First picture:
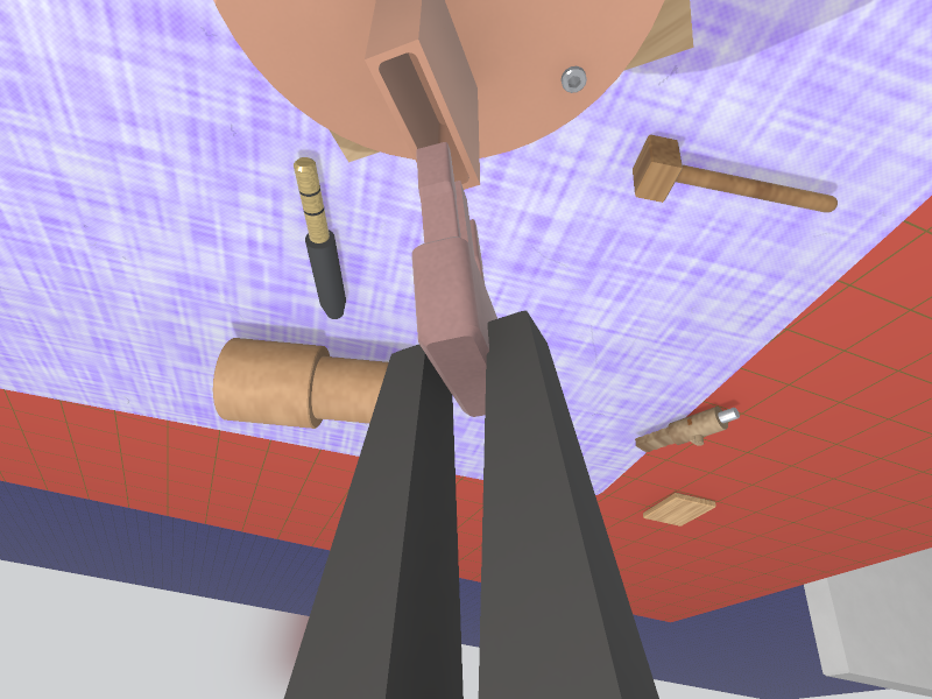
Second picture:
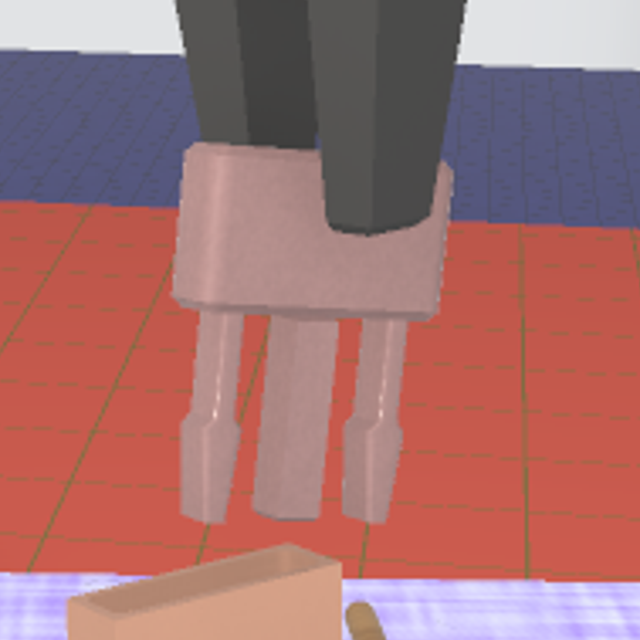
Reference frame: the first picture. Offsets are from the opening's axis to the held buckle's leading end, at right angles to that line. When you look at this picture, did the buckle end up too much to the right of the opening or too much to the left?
right

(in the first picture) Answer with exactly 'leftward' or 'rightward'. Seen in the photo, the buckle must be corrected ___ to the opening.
leftward

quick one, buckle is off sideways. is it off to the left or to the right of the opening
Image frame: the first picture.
to the right

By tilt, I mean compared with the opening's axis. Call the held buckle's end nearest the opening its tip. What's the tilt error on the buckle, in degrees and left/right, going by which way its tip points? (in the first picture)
6° left

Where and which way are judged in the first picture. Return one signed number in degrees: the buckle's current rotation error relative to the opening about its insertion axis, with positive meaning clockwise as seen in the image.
6

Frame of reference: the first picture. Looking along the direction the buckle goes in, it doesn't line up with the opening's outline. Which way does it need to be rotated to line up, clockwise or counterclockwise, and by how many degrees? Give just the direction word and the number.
counterclockwise 6

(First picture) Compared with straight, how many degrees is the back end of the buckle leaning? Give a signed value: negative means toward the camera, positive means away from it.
+8°

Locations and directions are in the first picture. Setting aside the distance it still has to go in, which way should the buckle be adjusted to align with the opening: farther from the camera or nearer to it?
Nearer

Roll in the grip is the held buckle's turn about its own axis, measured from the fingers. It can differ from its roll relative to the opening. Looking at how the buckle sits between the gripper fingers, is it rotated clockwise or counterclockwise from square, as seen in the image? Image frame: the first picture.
Clockwise
